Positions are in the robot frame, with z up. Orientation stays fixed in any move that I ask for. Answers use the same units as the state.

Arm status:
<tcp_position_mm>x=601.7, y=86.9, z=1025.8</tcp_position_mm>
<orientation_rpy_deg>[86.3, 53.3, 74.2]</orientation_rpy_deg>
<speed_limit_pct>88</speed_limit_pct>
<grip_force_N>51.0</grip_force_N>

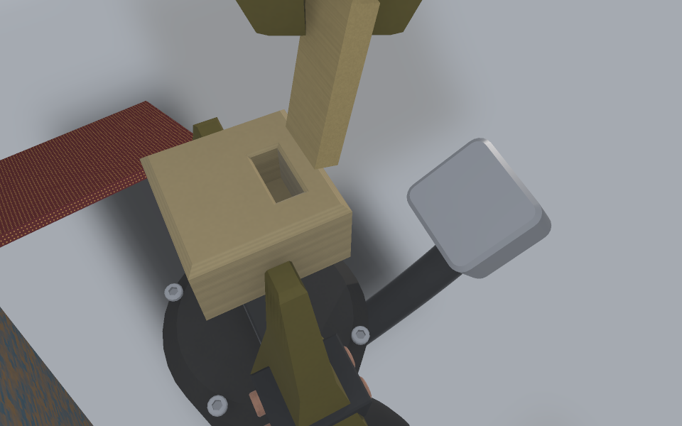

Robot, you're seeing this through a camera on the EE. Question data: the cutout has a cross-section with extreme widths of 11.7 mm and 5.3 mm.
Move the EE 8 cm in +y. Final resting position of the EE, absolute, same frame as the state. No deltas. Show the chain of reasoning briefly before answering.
Now at x=601.7, y=86.9, z=1025.8
Move by x=0.0, y=80.0, z=0.0
x: 601.7 + 0.0 = 601.7
y: 86.9 + 80.0 = 166.9
z: 1025.8 + 0.0 = 1025.8
Answer: x=601.7, y=166.9, z=1025.8

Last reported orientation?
[86.3, 53.3, 74.2]
